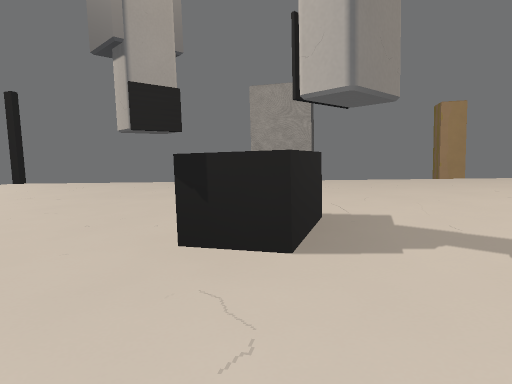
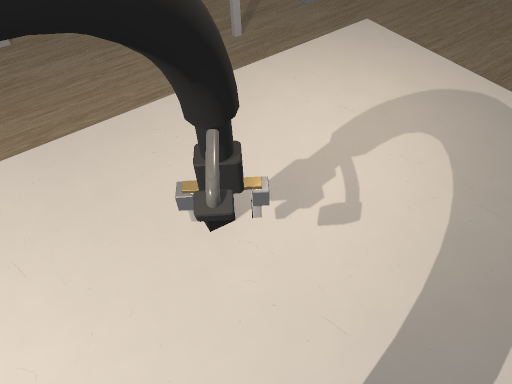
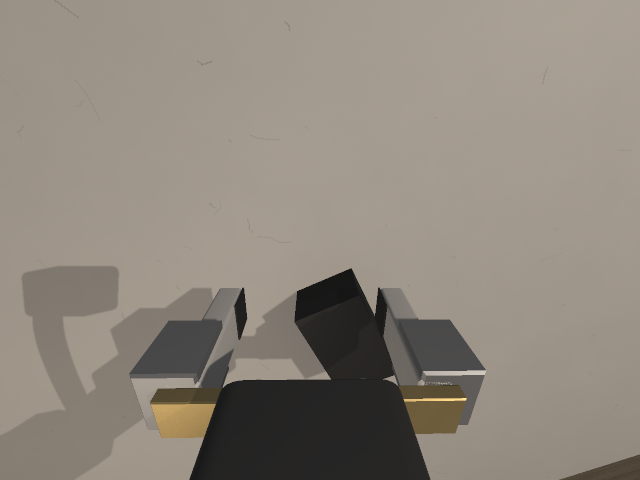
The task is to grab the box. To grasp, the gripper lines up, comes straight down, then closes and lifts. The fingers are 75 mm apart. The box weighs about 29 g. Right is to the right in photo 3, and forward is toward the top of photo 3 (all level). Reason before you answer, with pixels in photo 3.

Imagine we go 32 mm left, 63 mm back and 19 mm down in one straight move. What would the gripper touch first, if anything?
Path of the gripper's tip: (311, 303) to (269, 360)
Height above the table: 44 mm to 25 mm
After 36 mm, a finger hits the box at (346, 337).
Answer: The box
